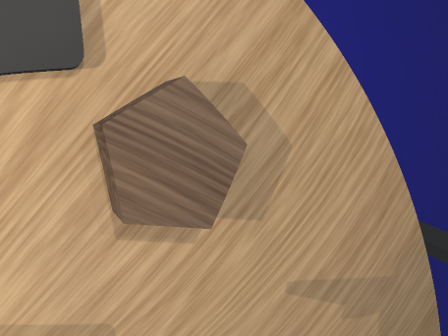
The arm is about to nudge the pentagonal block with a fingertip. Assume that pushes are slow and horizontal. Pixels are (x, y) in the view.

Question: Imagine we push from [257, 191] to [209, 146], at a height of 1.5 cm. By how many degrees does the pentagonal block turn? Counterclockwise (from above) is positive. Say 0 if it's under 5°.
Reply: 21
